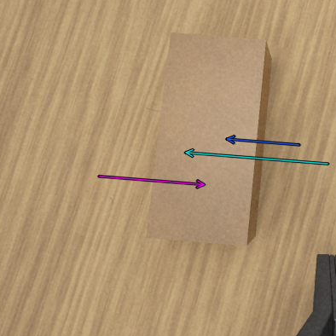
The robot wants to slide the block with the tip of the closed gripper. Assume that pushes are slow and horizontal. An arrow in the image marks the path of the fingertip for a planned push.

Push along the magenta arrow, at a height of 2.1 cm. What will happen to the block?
It slides, and turns counterclockwise by about 30° (seen from above).
